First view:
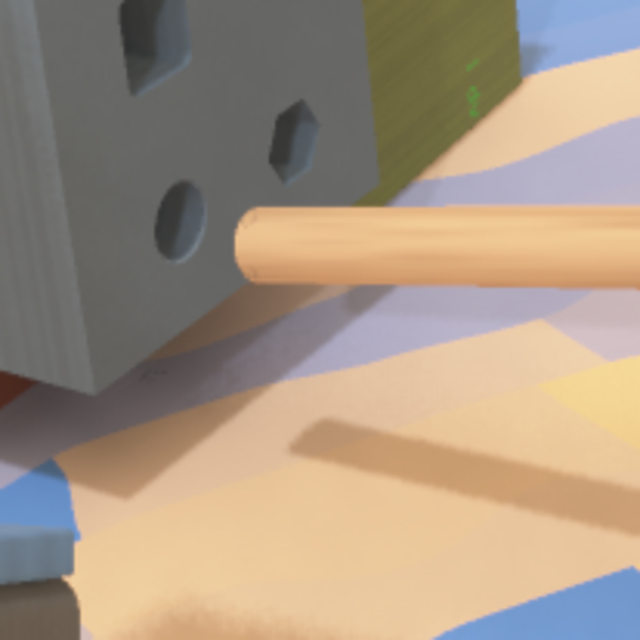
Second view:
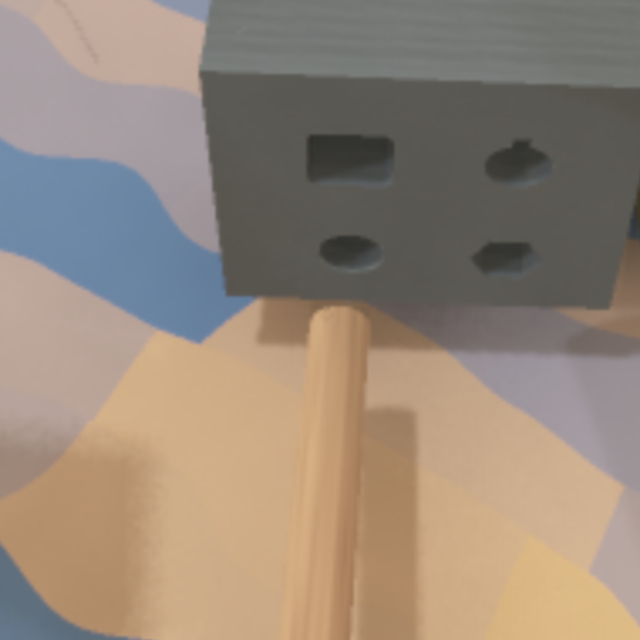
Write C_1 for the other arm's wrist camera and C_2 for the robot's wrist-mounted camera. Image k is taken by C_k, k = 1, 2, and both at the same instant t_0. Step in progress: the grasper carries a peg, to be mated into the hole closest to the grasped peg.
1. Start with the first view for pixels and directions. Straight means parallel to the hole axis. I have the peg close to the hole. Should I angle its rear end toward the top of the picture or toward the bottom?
Bottom
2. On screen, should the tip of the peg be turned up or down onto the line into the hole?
up
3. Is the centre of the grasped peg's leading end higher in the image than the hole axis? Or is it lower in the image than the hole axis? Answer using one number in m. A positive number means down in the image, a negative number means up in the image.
0.0005
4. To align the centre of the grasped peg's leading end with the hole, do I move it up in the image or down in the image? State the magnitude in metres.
Up, 0.0005 m
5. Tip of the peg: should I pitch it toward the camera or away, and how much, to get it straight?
Toward, 6°
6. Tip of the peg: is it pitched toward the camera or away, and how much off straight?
Away, 6°
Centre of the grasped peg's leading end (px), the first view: [258, 245]
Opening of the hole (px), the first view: [181, 221]
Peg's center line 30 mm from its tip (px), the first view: [607, 247]
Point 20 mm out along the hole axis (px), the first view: [401, 268]
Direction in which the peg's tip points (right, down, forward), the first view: [-0.68, -0.03, 0.73]
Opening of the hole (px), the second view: [350, 254]
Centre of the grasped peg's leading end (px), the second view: [339, 326]
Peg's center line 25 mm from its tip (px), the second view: [320, 571]
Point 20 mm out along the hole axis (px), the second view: [337, 450]
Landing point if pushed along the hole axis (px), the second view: [344, 255]
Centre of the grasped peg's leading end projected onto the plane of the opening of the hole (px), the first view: [177, 227]
